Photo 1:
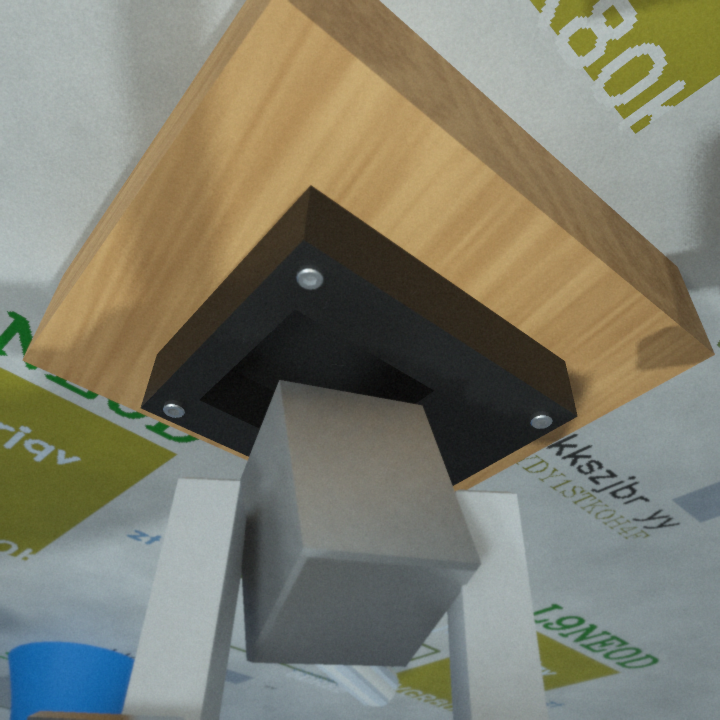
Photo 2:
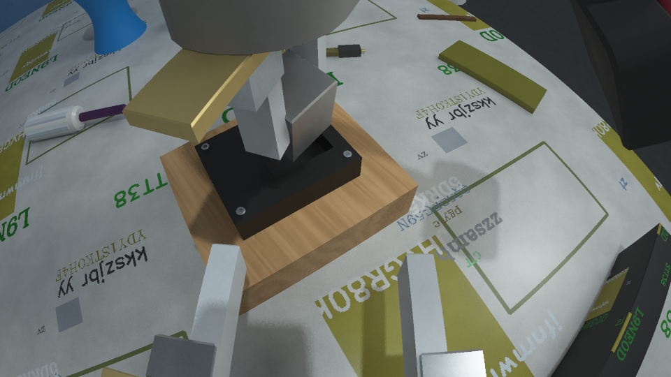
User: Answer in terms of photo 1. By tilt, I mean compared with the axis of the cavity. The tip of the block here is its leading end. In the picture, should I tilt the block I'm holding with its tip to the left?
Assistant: No
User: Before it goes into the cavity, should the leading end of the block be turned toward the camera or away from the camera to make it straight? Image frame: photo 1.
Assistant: toward
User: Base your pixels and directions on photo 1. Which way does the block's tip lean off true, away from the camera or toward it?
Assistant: Away
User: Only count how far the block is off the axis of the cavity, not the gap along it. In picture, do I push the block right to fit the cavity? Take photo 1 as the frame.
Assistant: No
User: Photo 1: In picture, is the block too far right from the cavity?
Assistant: Yes
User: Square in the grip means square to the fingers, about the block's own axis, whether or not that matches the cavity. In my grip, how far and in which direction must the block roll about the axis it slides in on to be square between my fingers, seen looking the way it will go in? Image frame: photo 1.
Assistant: 19° counterclockwise
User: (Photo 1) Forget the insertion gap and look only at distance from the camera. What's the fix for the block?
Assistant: Move it away from the camera.
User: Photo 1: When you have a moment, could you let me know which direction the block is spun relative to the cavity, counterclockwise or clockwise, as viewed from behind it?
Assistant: Counterclockwise
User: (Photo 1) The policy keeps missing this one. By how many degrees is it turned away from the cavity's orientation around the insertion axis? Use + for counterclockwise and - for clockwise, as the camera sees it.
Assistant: 17°
